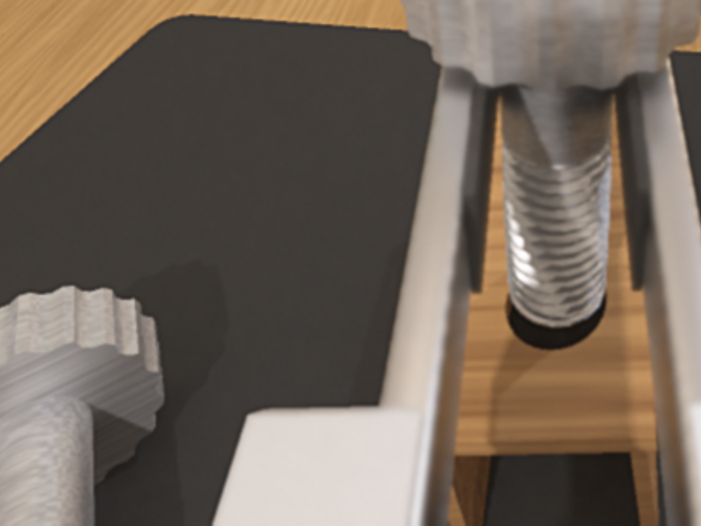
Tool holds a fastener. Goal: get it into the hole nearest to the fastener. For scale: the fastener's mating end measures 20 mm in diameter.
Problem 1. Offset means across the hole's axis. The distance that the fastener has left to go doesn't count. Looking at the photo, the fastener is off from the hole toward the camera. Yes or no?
No
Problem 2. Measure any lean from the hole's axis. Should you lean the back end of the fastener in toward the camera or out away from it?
away
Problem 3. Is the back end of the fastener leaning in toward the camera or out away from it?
toward
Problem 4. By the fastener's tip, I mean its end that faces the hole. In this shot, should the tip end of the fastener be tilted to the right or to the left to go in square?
It should be tilted to the right.
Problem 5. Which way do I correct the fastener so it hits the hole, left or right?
left
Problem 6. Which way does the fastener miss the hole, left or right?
right
